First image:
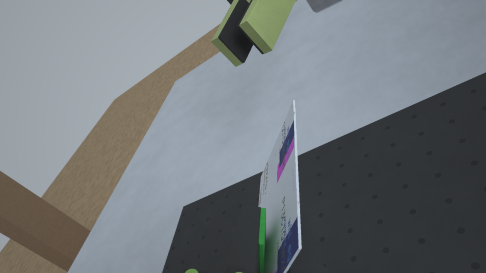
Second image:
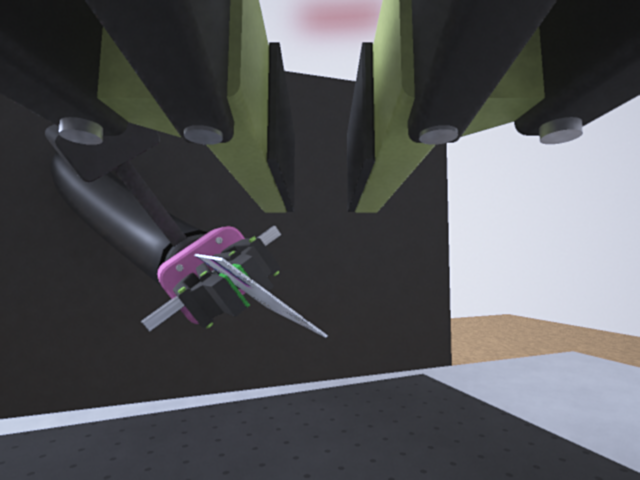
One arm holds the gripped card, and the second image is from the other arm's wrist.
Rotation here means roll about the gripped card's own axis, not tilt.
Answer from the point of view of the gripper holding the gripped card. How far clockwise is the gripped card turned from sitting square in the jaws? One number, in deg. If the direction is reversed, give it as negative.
17
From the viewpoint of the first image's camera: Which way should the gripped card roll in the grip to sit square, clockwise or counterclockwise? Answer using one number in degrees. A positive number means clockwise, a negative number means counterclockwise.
-17
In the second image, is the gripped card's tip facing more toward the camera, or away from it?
toward
